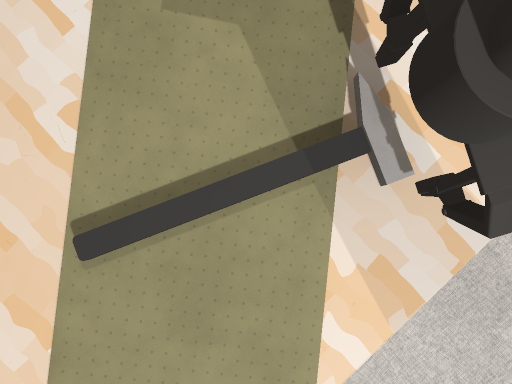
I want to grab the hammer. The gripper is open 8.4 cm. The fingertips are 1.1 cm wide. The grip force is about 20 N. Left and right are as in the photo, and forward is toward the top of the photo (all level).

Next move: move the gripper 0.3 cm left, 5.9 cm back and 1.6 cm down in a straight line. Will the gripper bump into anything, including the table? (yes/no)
no
